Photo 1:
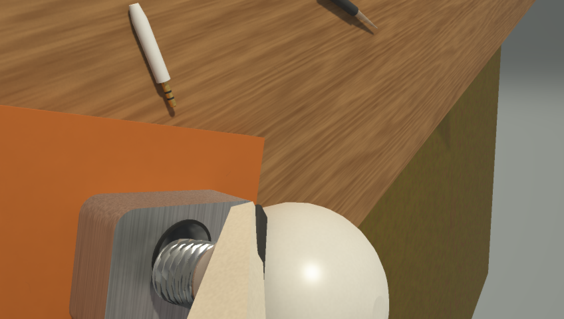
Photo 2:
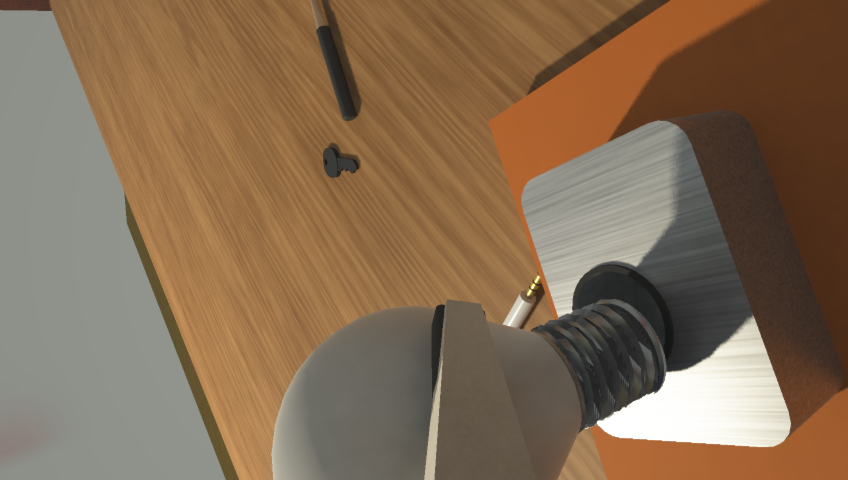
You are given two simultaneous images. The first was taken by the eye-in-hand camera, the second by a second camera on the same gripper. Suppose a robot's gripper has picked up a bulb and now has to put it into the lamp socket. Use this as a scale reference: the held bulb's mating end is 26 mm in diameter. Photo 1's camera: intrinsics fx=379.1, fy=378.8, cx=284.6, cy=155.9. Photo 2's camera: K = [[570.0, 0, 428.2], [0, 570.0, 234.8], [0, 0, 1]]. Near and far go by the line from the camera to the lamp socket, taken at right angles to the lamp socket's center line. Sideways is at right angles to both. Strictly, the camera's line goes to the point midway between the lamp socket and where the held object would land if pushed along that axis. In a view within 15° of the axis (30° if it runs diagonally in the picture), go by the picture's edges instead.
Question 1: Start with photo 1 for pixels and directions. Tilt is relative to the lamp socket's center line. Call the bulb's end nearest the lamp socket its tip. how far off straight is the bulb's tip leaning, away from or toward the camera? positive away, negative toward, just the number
+7°
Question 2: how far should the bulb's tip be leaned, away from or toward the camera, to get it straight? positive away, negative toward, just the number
-7°
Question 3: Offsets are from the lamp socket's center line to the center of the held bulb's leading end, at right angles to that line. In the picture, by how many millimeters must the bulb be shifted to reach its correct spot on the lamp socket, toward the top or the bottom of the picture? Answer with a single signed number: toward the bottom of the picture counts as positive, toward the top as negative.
-6.5 mm
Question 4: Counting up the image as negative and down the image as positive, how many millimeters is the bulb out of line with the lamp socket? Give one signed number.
+6.5 mm
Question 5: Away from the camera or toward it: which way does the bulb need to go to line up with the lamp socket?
away
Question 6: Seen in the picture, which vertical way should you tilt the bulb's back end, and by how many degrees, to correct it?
Down, 9°
